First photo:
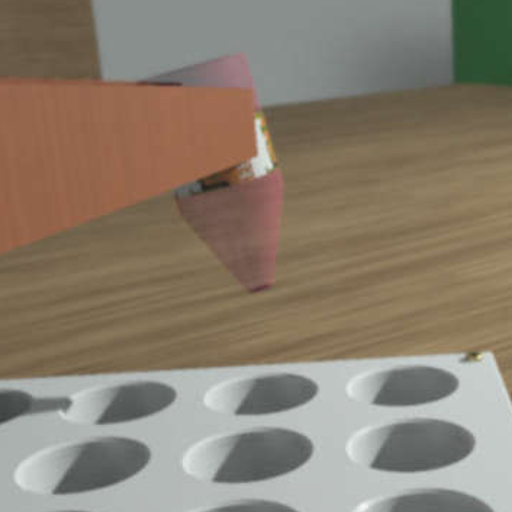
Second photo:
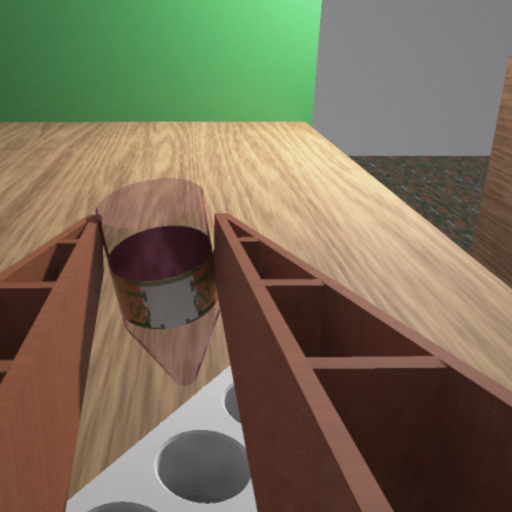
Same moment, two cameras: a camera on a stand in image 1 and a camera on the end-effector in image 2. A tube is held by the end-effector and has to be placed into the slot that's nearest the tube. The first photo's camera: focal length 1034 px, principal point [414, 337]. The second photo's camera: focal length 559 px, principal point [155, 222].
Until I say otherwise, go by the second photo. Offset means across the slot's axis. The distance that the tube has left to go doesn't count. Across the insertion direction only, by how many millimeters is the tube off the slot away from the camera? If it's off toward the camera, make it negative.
+5.5 mm
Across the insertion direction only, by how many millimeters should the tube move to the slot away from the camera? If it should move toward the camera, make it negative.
-5.5 mm
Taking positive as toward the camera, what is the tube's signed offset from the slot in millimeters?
-5.5 mm
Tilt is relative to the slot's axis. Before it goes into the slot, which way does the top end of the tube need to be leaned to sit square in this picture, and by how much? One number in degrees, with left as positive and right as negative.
-9°
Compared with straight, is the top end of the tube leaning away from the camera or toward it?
Toward
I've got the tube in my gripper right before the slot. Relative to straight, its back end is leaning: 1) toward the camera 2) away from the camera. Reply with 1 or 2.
1
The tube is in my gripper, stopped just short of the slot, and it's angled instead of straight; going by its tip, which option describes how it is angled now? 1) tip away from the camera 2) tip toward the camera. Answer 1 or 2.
1
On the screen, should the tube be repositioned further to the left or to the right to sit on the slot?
It should be repositioned further to the right.
